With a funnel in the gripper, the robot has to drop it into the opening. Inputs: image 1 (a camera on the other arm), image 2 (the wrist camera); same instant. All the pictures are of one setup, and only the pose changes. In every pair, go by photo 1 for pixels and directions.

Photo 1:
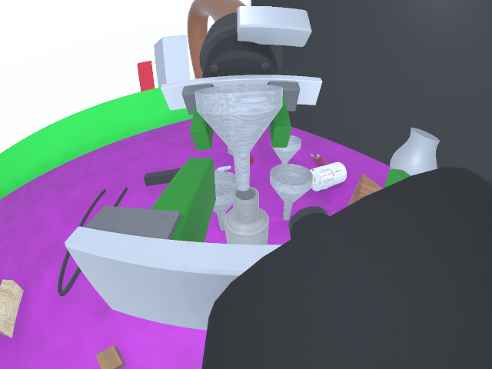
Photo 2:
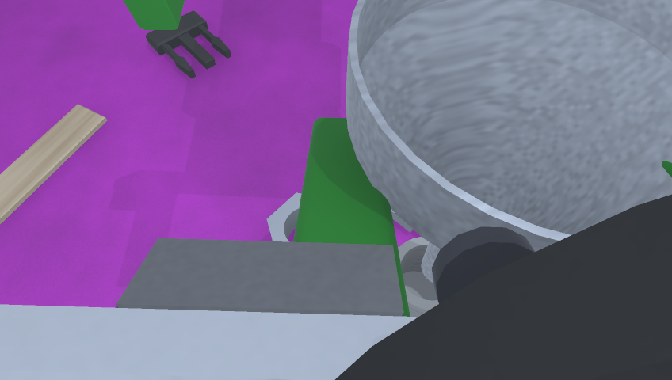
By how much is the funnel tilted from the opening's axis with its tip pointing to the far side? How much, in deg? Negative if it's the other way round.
0

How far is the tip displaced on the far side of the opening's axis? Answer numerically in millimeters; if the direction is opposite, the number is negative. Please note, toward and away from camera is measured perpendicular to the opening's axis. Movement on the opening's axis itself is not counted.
+1

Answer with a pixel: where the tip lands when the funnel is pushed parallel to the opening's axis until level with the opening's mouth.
[243, 193]

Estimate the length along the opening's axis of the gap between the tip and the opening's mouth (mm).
5

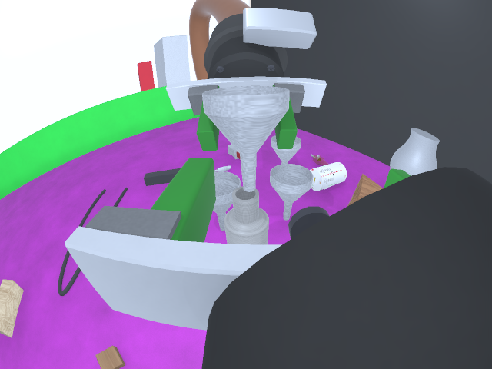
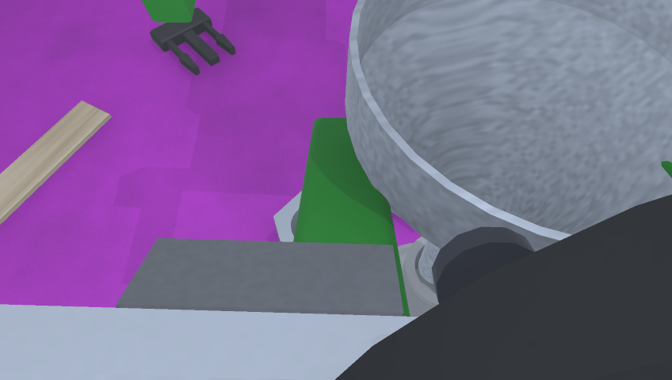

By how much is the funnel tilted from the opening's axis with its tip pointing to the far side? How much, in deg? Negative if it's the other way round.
0

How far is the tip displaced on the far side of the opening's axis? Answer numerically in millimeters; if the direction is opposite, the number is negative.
+1

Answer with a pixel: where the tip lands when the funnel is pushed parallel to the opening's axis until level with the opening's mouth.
[249, 192]

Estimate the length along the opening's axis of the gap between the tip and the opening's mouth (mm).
3

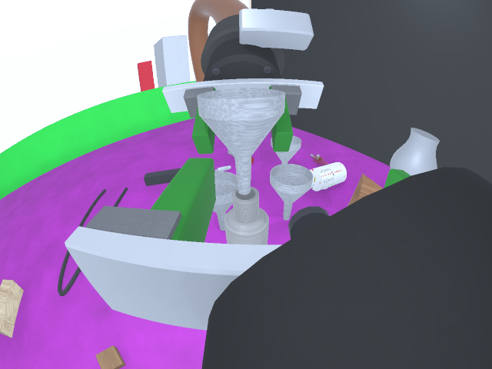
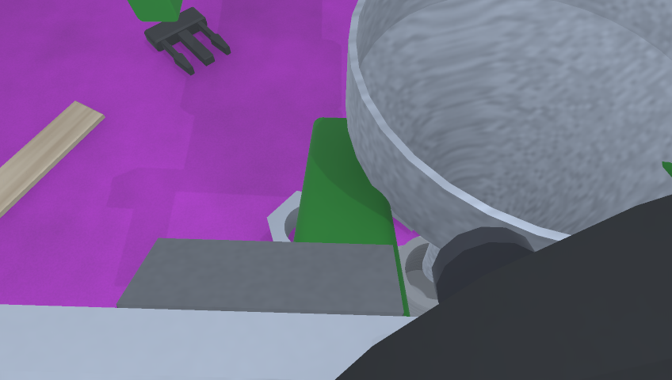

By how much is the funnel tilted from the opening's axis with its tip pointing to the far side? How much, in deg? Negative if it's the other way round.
0

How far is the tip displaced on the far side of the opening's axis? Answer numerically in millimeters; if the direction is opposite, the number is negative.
0

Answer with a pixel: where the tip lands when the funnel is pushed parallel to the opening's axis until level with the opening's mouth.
[244, 193]

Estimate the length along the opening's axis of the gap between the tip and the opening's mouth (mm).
2

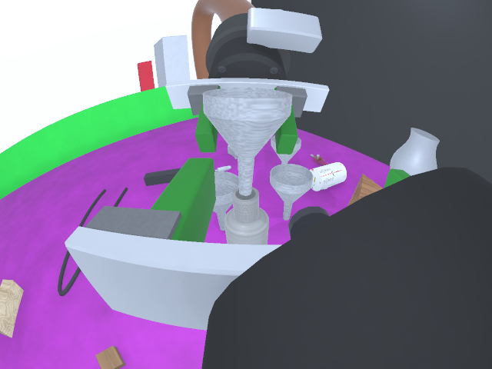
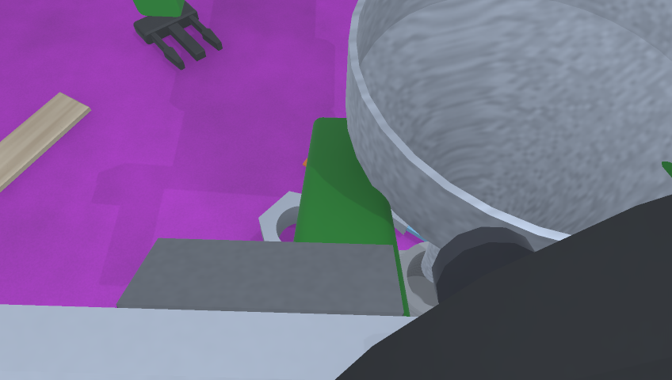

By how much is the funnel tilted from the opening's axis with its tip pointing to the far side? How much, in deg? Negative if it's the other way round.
0

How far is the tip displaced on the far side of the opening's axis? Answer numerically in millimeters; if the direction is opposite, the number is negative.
-2

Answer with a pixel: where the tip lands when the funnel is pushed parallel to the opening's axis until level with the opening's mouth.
[245, 195]

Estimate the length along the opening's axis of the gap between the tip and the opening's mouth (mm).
2

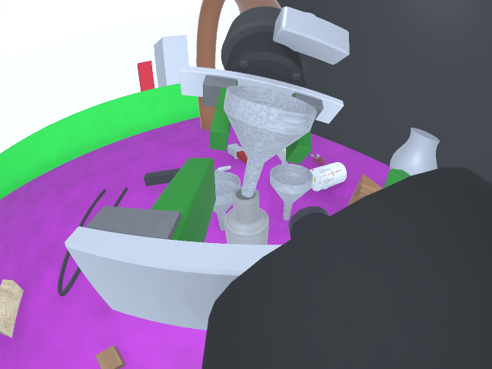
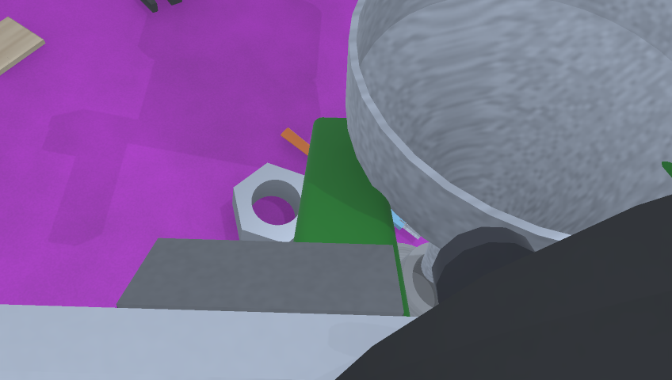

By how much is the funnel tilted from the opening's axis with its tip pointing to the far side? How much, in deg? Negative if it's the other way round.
+5

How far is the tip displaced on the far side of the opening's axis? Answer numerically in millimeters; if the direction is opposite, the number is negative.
-2

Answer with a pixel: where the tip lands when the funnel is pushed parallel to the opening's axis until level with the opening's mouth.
[247, 195]

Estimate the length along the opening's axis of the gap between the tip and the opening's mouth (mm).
2
